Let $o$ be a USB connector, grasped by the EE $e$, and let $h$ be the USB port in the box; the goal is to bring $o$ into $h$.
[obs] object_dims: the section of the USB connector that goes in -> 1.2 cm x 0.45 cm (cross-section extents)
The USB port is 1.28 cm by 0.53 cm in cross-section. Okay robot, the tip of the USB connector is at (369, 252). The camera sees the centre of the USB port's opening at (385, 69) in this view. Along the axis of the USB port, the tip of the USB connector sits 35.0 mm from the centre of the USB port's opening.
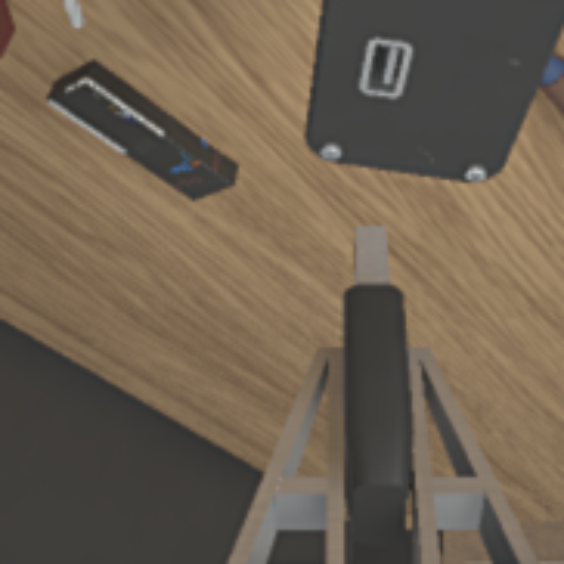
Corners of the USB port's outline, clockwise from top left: (375, 43), (406, 47), (394, 93), (365, 89)
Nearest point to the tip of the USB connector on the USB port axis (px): (368, 252)
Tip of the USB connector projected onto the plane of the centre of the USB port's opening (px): (385, 69)
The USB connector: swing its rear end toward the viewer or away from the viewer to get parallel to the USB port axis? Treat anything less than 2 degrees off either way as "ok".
Away
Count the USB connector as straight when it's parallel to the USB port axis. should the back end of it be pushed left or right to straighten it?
left
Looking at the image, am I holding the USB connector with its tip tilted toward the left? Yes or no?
Yes
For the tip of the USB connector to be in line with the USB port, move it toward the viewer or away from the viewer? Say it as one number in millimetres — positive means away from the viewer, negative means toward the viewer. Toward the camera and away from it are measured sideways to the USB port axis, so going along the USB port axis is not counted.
0.0
